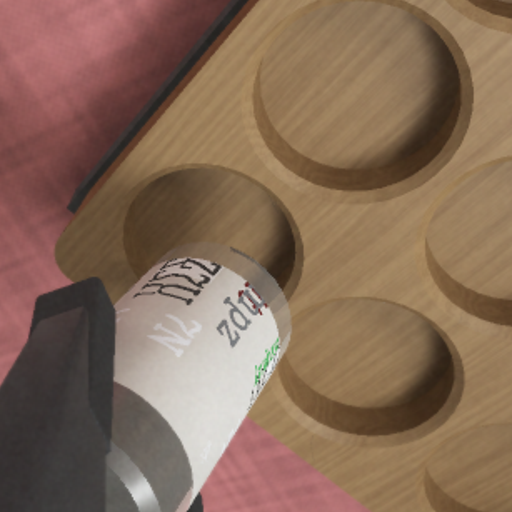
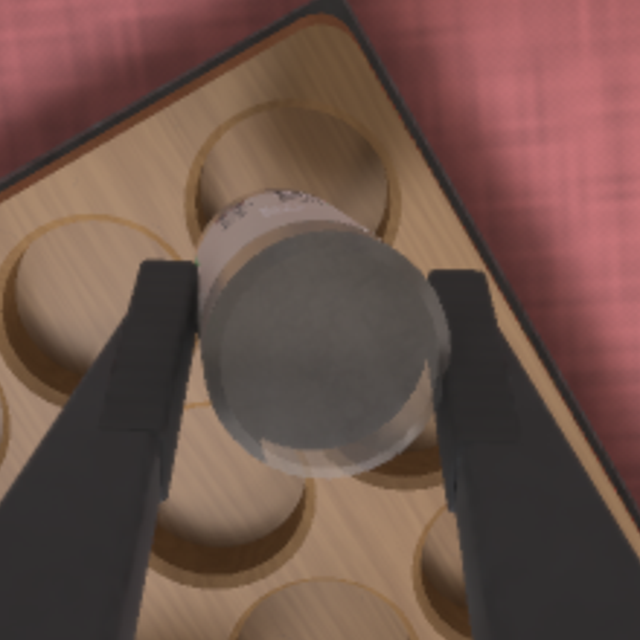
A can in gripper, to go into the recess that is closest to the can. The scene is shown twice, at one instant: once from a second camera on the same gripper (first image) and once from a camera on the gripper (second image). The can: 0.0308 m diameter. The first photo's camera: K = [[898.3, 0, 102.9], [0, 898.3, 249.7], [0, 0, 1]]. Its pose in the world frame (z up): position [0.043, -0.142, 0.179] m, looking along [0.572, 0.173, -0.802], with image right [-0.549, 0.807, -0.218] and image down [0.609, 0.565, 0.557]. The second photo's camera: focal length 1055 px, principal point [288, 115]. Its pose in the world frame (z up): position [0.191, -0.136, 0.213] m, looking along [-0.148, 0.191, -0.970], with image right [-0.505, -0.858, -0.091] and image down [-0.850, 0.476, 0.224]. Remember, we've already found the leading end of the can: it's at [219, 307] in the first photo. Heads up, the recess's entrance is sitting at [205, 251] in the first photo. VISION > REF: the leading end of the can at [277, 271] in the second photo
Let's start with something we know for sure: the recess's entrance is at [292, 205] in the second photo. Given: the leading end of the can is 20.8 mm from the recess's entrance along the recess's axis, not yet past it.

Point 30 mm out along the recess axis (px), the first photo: [175, 329]
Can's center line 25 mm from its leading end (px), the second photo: [293, 298]
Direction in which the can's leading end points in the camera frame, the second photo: [-0.11, -0.02, 0.99]
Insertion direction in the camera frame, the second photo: [0.02, -0.18, 0.98]
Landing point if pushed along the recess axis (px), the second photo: [279, 237]
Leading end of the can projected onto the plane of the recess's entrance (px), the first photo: [237, 254]
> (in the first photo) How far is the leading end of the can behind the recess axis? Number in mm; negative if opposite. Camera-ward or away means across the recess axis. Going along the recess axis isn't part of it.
-2.0
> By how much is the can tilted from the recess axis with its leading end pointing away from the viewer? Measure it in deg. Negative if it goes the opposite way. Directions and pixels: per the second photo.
+10
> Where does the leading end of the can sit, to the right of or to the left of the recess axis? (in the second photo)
Left
